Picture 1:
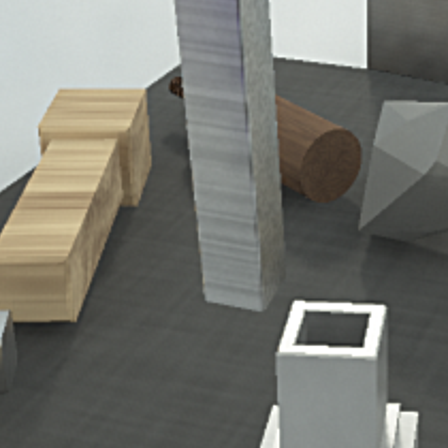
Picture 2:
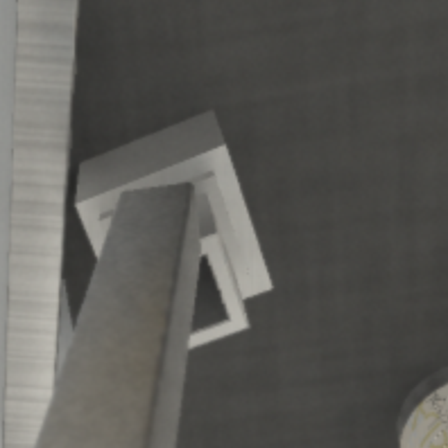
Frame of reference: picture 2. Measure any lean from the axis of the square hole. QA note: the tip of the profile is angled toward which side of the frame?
Right

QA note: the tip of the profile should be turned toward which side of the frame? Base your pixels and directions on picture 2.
Left

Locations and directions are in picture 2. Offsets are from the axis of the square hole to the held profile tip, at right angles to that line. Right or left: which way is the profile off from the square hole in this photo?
It's off to the left.

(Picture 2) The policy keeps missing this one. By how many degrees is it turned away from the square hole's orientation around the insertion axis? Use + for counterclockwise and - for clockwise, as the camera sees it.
-12.3°

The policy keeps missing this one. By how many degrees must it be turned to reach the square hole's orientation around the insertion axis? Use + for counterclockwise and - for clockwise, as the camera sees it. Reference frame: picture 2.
12.3°

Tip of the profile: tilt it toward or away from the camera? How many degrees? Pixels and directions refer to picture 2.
Away, 1.5°

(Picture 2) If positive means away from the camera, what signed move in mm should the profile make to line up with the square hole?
+13.8 mm

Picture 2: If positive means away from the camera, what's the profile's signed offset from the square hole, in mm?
-13.8 mm

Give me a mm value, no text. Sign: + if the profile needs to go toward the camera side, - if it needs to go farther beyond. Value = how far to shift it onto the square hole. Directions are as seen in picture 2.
-13.8
